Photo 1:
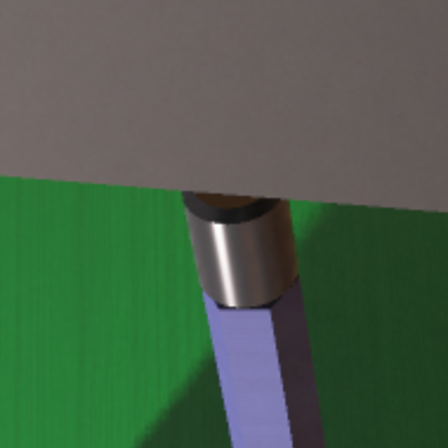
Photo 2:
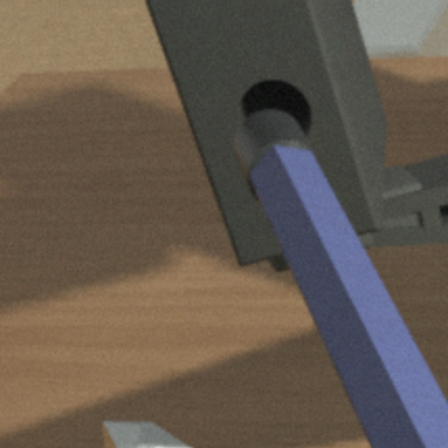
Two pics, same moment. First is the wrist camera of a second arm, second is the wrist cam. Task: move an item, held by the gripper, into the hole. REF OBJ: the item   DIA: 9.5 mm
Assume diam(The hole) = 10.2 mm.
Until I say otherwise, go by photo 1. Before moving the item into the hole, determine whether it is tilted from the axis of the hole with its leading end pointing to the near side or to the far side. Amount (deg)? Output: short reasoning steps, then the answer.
Leading end at (232, 179)
30 mm back along its center line: (271, 401)
If it were straight, that would be at (233, 342)
The difference has a component of 64.1 px to the near side
At about 9.05 px/mm, that's 64.1 / 9.05 = 7.1 mm
Its rear end leans asin(7.1 / 30) = 14° that way, so its leading end points to the far side
=> Far side, 14 degrees
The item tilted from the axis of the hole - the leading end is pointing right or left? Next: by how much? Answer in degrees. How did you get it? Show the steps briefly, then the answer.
Leading end at (232, 179)
30 mm back along its center line: (271, 401)
If it were straight, that would be at (233, 342)
The difference has a component of 36.1 px right
At about 9.95 px/mm, that's 36.1 / 9.95 = 3.6 mm
Its rear end leans asin(3.6 / 30) = 7° that way, so its leading end points left
=> Left, 7 degrees
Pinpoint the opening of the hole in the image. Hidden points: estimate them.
(232, 103)
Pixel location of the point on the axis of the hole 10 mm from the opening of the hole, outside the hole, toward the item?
(232, 169)
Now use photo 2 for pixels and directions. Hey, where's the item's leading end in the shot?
(267, 142)
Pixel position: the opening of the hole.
(275, 116)
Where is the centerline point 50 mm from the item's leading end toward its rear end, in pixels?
(352, 313)
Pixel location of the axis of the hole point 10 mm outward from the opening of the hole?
(269, 138)
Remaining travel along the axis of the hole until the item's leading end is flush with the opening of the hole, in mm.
11.7 mm
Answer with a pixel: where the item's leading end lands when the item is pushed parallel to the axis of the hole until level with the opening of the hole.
(274, 116)
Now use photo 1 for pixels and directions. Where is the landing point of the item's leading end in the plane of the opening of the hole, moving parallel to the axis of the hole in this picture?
(231, 102)
